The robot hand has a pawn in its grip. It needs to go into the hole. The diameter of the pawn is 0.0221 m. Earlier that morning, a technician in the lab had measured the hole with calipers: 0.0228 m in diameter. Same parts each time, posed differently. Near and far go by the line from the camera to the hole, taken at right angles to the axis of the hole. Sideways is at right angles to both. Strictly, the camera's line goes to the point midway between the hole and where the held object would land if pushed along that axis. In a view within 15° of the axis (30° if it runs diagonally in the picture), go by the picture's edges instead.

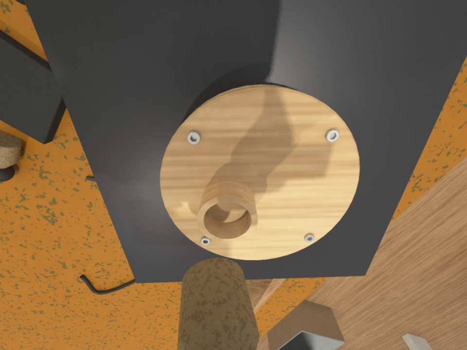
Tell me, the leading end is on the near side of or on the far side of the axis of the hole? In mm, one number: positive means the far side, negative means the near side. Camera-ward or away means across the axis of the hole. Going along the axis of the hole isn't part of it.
3.8
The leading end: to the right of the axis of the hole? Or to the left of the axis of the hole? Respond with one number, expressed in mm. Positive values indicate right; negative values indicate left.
-4.5
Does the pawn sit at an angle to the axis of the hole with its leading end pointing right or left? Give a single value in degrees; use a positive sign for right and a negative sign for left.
-9
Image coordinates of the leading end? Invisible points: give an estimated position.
(213, 280)
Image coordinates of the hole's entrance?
(227, 221)
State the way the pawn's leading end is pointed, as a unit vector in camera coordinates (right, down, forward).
[-0.19, -0.40, 0.90]

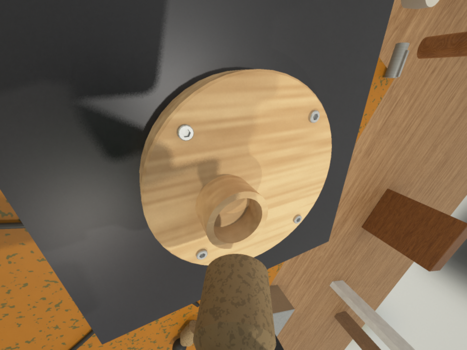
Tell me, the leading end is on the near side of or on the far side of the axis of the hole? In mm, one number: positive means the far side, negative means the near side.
4.0
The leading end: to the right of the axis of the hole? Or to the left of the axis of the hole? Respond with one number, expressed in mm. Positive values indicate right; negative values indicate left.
-11.5
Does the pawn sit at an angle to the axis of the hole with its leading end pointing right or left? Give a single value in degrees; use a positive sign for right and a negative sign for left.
26
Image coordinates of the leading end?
(236, 274)
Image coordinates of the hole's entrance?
(239, 221)
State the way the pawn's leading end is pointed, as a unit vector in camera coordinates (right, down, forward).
[0.04, -0.48, 0.88]

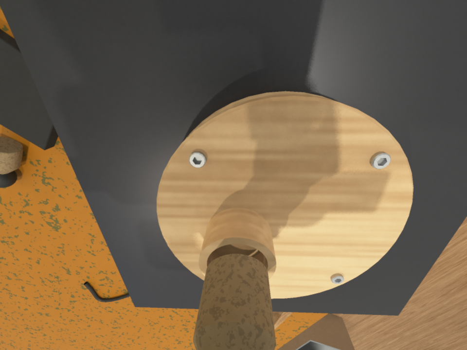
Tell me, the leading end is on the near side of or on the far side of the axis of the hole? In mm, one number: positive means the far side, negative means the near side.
0.0
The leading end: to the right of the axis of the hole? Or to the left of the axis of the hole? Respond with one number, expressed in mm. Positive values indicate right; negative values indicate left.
0.0
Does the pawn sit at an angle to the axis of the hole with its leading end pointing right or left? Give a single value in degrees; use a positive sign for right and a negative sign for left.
0
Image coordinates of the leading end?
(236, 274)
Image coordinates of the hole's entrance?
(237, 265)
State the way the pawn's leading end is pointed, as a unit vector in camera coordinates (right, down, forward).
[0.04, -0.48, 0.88]

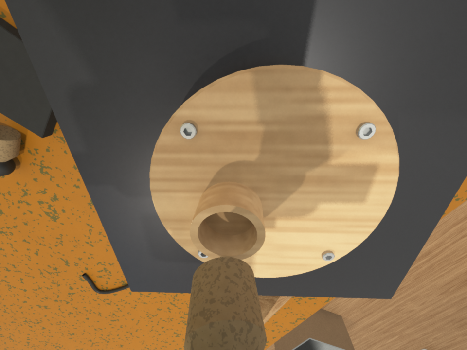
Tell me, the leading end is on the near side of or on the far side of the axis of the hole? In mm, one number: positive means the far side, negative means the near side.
10.8
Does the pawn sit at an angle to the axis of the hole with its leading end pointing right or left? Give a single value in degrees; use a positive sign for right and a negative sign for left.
-7
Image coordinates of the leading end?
(223, 278)
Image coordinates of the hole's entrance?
(227, 235)
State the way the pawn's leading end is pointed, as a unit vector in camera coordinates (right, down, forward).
[-0.09, -0.41, 0.91]

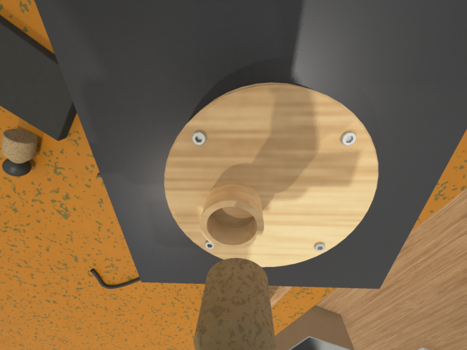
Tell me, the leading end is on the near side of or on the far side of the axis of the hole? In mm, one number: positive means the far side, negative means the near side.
4.9
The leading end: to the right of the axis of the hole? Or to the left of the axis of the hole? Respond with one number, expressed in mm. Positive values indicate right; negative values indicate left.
3.4
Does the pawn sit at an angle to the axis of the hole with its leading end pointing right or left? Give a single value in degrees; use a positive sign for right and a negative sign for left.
0
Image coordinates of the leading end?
(237, 280)
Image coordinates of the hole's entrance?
(231, 227)
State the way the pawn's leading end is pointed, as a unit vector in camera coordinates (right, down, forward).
[0.04, -0.38, 0.92]

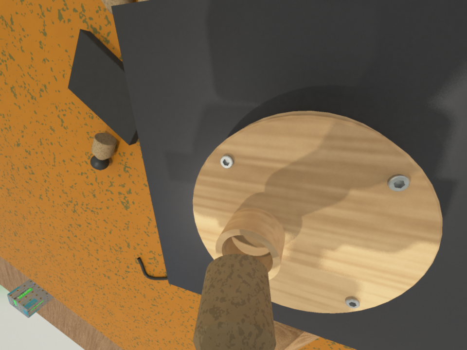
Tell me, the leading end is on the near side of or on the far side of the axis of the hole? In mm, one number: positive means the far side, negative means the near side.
-5.3
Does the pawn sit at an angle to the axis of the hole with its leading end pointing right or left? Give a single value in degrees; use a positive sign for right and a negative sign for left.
-17
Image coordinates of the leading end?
(236, 274)
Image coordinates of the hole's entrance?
(246, 256)
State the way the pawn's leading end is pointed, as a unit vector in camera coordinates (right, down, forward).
[0.04, -0.48, 0.88]

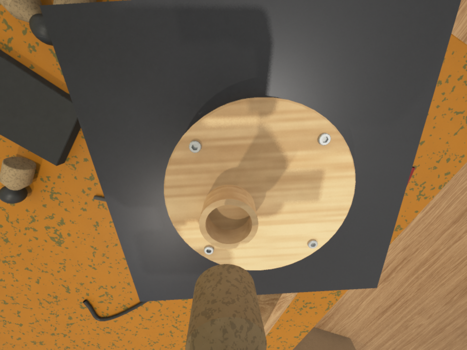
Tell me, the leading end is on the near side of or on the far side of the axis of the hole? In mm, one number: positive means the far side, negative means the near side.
7.9
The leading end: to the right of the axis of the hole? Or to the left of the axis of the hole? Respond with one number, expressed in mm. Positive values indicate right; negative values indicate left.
-0.8
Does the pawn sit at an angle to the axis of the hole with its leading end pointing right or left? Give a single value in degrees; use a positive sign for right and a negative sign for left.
-3
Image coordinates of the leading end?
(224, 288)
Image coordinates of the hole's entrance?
(228, 225)
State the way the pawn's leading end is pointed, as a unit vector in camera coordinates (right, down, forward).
[-0.08, -0.26, 0.96]

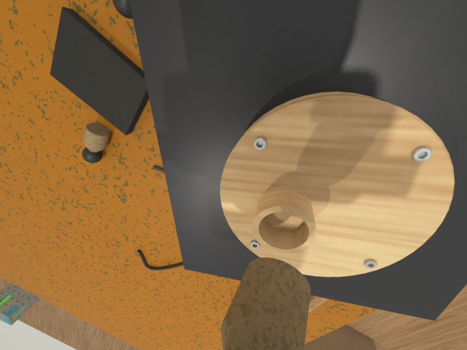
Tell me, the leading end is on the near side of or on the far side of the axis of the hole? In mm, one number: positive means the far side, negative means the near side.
-2.0
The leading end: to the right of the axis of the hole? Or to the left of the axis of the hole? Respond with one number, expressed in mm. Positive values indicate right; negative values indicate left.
-1.5
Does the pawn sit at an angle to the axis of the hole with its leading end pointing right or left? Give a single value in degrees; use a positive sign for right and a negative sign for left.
11
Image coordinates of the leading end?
(277, 280)
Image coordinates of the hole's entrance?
(283, 231)
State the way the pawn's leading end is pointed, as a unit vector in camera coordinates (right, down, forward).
[0.40, -0.44, 0.80]
